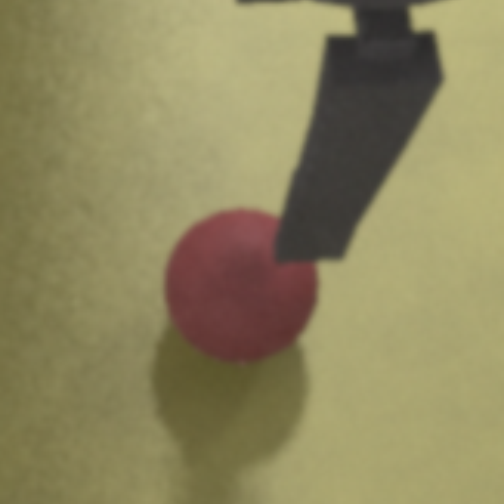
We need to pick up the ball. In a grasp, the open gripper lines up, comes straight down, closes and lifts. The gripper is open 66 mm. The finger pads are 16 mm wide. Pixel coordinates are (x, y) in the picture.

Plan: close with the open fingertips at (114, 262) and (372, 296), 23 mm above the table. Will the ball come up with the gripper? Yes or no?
Yes
